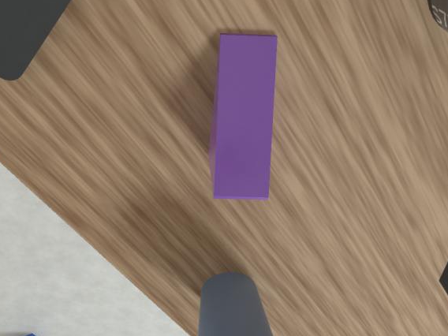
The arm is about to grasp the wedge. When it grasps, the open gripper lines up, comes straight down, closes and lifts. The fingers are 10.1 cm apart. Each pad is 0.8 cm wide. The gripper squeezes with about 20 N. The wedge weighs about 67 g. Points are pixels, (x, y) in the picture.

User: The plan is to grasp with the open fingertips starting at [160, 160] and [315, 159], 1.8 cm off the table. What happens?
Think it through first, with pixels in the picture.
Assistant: Way in: clear.
The fingers overlap it by 2.7 cm from their tips.
Width at the pads: 3.3 cm
Once gripped, the pads press on it head-on.
Weight: about 67 g
Center of mass: [240, 129], 2.2 cm horizontally from the middle of where it's gripped
The pads can hold that.
Answer: It's held firmly, and lifts cleanly.
